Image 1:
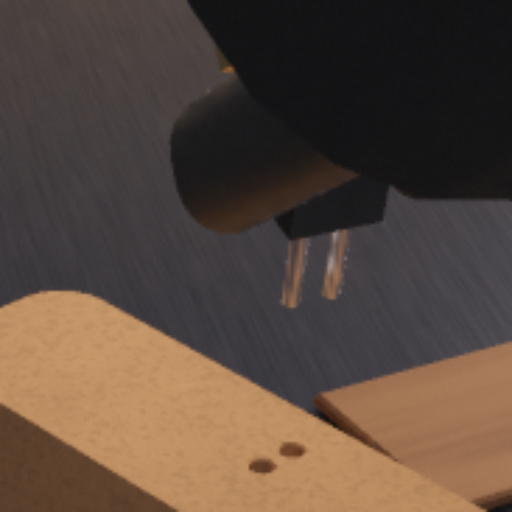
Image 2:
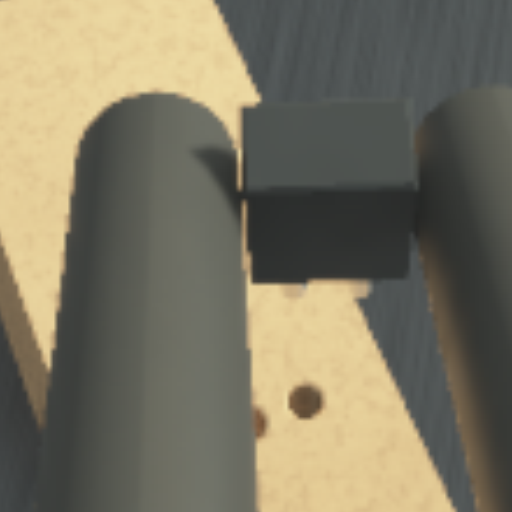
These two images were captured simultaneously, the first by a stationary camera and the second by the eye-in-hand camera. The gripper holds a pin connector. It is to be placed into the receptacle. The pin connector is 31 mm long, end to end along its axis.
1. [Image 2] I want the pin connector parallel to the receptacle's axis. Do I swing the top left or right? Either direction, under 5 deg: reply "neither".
neither

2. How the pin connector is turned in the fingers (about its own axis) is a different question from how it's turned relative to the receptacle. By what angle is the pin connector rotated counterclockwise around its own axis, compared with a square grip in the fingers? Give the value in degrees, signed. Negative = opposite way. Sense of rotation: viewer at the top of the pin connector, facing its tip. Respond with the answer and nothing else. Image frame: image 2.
0

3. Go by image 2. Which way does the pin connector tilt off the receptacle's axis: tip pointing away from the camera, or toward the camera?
away

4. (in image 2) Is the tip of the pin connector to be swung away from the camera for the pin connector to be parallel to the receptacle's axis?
no

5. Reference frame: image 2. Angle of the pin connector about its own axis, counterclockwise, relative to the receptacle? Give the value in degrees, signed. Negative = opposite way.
-21

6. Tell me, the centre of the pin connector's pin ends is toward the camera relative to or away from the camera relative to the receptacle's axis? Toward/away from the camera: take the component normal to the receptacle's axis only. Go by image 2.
away

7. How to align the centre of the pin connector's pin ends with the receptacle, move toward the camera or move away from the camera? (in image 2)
toward

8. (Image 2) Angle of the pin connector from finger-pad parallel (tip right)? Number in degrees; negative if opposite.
2

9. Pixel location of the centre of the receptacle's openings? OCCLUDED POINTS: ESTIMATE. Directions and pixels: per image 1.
(276, 457)

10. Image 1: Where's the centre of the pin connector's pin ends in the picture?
(311, 298)

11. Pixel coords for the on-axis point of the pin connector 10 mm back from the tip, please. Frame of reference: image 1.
(322, 222)

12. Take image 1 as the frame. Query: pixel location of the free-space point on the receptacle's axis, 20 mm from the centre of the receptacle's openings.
(291, 301)

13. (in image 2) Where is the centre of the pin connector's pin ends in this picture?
(326, 286)

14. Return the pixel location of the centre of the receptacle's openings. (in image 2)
(276, 411)

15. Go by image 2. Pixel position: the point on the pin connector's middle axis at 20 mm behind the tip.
(327, 198)

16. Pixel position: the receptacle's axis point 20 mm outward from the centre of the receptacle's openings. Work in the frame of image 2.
(281, 303)

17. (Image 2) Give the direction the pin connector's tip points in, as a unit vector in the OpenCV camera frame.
[0.06, 0.52, 0.85]

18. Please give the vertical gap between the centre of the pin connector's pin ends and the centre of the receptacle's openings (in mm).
18.8 mm

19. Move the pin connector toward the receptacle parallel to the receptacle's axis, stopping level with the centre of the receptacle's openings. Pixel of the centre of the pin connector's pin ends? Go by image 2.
(318, 388)

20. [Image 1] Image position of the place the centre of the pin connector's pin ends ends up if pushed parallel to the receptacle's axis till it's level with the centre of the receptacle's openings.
(296, 443)
